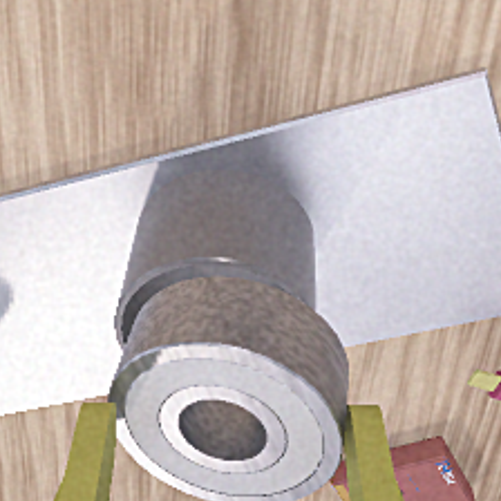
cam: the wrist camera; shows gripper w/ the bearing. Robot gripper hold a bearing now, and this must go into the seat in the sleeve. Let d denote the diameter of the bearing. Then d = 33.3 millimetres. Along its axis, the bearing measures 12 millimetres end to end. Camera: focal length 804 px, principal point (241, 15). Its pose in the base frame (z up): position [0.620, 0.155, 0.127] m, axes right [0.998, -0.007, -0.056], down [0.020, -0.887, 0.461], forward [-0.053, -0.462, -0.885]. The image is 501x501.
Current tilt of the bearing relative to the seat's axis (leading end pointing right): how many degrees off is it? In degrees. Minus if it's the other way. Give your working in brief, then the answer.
Leading end at (238, 359)
10 mm back along its center line: (224, 418)
If it were straight, that would be at (234, 420)
The difference has a component of 9.3 px left
At about 7.17 px/mm, that's 9.3 / 7.17 = 1.3 mm
Its rear end leans asin(1.3 / 10) = 7° that way, so its leading end points right
Final answer: 7

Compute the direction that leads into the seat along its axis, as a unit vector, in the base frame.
[0.00, 0.00, -1.00]

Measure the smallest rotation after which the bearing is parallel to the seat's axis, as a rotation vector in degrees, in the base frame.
[1, 7, 0]

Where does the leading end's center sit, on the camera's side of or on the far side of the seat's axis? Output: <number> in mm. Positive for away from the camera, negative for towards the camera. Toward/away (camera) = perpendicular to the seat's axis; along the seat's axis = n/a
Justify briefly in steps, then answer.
Leading end at (238, 359), seat at (215, 335)
Gap along the axis ≈ 17.6 mm
Pushed straight in, it lands at (244, 272)
Its miss has a component of 64.9 px towards the camera
Scale that way ≈ 4.12 px/mm
Offset = 64.9 / 4.12 = 15.8 mm
Final answer: -15.8

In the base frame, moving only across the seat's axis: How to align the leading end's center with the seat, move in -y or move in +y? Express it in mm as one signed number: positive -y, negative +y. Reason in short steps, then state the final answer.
Move right ≈ -4.1 mm, along [1.00, -0.08, 0.00]
Move away from the camera ≈ 15.8 mm, along [-0.08, -1.00, 0.00]
y: -4.1 × -0.08 + 15.8 × -1.0 = -15.5 mm
Final answer: 15.5

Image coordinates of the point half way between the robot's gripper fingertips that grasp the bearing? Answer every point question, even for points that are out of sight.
(230, 412)

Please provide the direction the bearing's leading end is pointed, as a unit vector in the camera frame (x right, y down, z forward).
[0.19, -0.45, 0.88]
